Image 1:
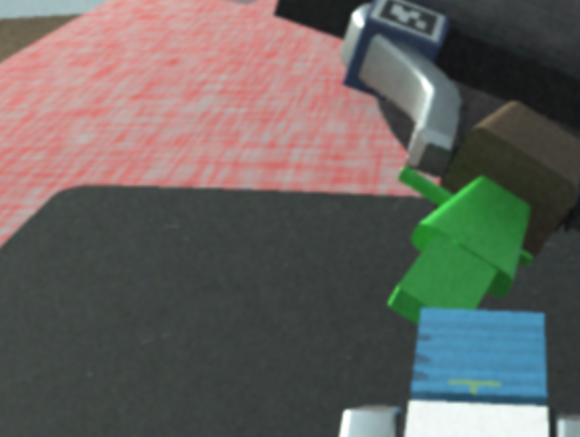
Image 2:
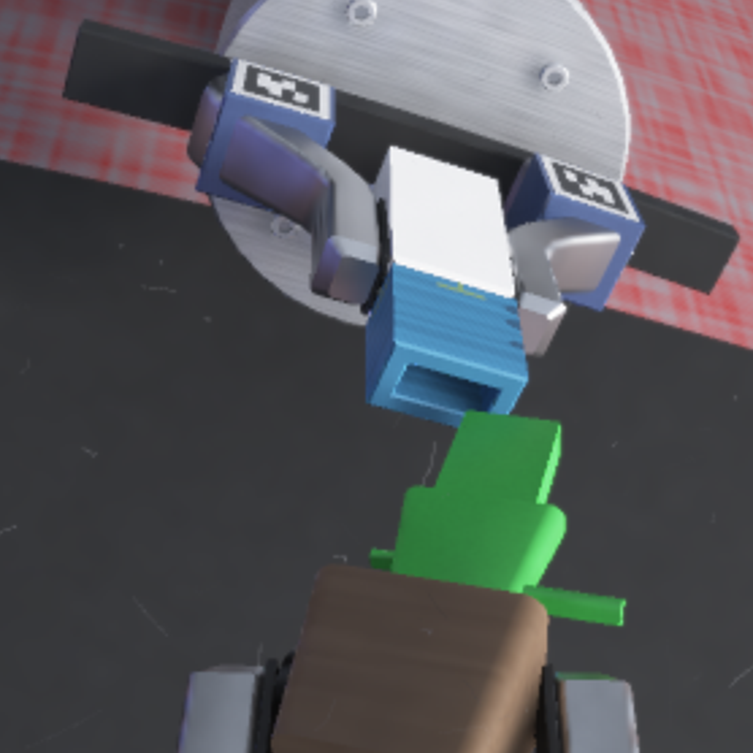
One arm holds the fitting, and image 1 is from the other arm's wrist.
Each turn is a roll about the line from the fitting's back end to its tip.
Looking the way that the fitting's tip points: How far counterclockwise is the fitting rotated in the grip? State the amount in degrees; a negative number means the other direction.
4
